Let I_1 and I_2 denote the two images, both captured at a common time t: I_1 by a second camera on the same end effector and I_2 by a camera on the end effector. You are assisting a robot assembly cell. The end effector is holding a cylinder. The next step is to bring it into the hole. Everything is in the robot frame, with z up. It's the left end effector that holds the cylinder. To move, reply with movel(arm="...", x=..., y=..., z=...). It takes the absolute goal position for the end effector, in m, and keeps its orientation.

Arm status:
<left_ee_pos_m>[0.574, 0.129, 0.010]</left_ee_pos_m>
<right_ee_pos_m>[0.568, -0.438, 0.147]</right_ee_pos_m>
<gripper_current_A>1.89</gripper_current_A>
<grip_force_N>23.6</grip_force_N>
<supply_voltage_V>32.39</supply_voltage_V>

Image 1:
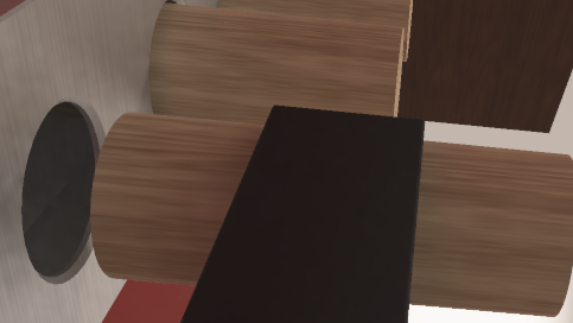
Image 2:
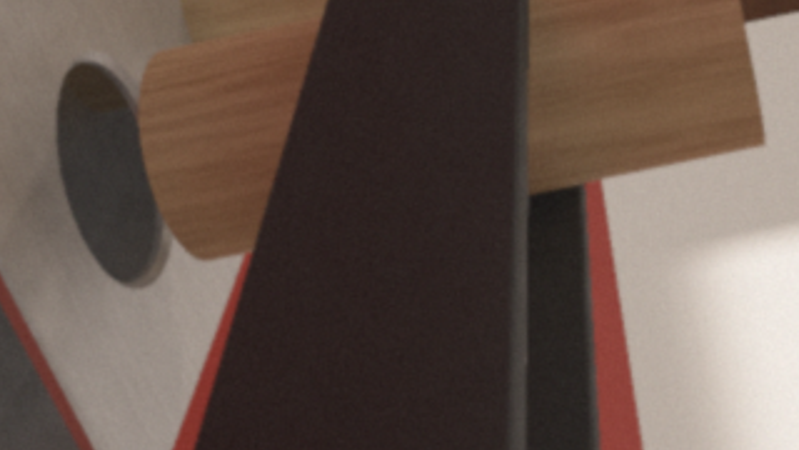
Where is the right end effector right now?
[0.568, -0.438, 0.147]

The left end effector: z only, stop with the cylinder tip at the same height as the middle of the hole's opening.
movel(arm="left", x=0.574, y=0.129, z=0.002)

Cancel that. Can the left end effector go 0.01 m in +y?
movel(arm="left", x=0.574, y=0.139, z=0.010)

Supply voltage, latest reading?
32.39 V
